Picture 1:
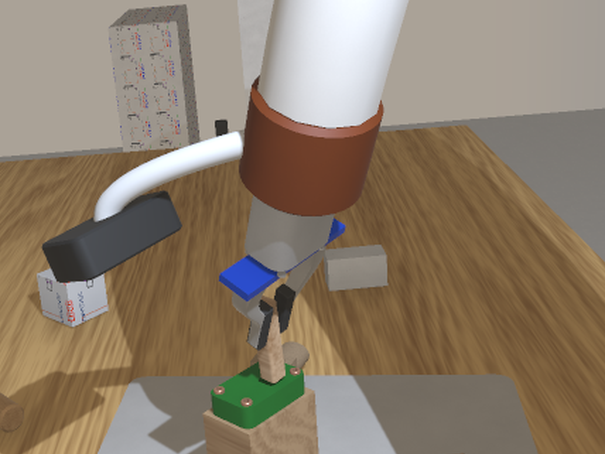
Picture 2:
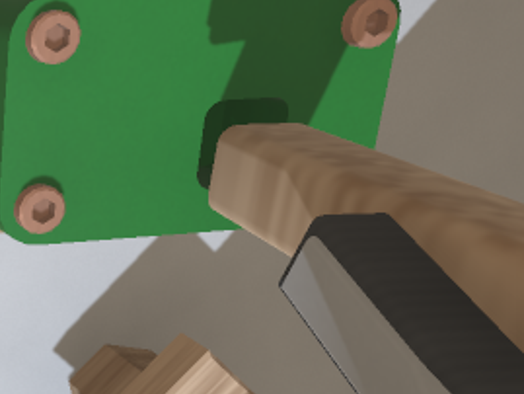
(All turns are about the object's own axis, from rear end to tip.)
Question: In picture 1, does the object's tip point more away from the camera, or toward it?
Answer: away
